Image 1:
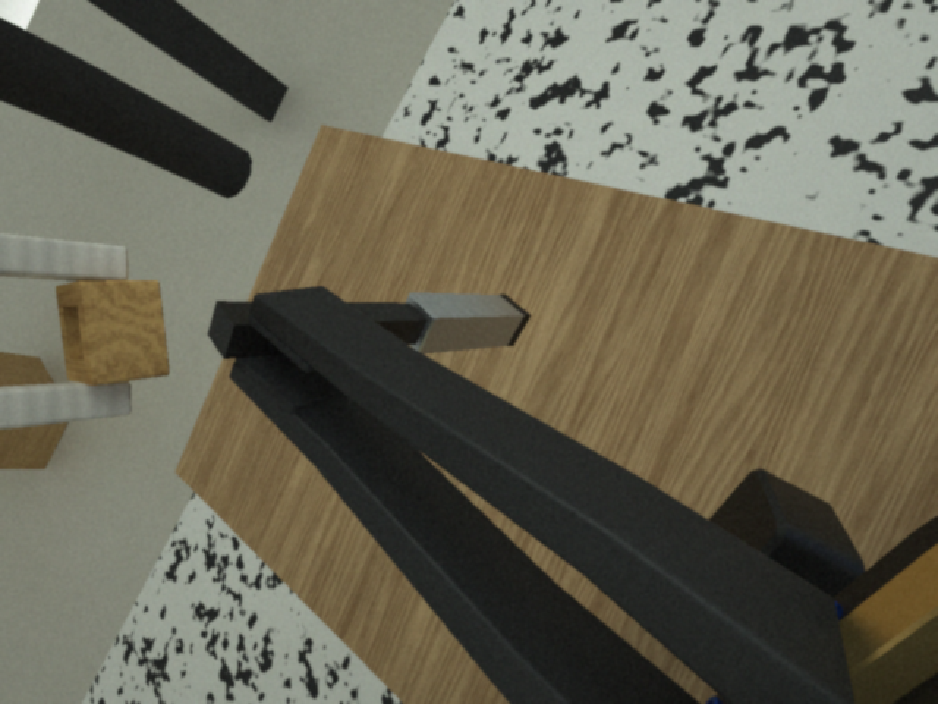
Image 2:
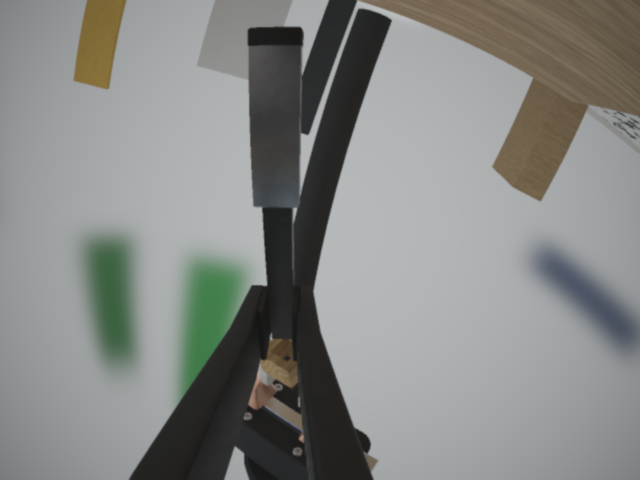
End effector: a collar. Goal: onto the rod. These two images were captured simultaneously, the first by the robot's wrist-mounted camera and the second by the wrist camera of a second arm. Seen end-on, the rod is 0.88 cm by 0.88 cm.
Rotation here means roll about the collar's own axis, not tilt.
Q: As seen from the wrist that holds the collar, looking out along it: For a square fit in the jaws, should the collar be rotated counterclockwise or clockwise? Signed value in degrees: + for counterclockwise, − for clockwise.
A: 0
